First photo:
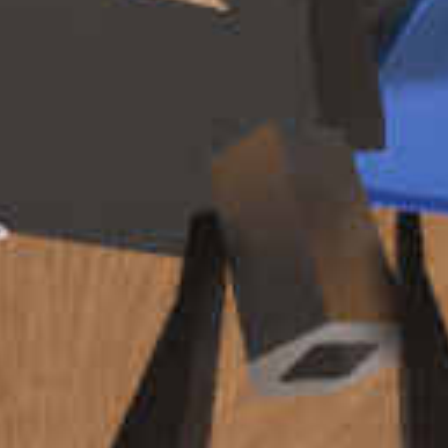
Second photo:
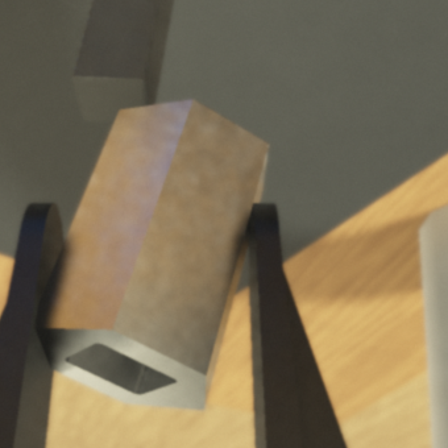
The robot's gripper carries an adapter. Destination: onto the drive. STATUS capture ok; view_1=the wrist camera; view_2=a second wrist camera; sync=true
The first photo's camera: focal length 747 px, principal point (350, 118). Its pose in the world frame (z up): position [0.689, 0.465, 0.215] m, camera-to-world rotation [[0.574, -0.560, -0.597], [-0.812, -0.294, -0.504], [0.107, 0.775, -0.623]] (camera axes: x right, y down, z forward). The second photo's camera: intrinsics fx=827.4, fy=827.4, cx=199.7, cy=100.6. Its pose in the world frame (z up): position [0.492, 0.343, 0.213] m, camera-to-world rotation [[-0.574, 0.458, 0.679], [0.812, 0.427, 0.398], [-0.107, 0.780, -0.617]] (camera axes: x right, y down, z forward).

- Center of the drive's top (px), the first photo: (353, 135)
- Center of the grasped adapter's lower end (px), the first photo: (279, 166)
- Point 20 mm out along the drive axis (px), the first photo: (365, 221)
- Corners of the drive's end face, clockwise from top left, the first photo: (319, 119), (384, 111), (386, 149), (324, 157)
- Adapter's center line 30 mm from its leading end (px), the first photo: (316, 309)
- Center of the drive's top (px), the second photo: (113, 100)
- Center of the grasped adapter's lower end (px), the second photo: (193, 150)
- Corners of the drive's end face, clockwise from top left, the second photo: (71, 75), (144, 78), (152, 124), (83, 121)
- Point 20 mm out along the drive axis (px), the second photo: (91, 198)
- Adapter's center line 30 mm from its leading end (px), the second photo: (139, 311)
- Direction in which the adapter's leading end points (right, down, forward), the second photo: [0.26, -0.76, 0.59]
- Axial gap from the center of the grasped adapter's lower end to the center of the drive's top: 7.5 mm
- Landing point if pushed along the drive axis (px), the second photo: (198, 115)
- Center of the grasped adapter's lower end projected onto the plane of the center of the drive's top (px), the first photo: (277, 134)

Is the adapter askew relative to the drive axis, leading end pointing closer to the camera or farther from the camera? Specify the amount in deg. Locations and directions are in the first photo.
0°

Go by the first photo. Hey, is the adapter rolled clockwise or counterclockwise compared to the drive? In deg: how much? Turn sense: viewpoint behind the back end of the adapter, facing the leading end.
Clockwise, 34°

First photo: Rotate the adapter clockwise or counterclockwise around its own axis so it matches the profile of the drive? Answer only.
Counterclockwise

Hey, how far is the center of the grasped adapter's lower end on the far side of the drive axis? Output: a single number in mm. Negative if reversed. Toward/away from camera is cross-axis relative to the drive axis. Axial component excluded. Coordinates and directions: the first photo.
-2.5

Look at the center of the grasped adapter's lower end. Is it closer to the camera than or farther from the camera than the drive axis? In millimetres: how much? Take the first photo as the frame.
Closer, 2.5 mm

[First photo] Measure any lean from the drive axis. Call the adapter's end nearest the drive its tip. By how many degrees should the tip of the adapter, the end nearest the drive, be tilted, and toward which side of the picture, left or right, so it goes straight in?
9° to the right

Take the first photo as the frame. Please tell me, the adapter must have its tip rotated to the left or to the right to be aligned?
To the right.
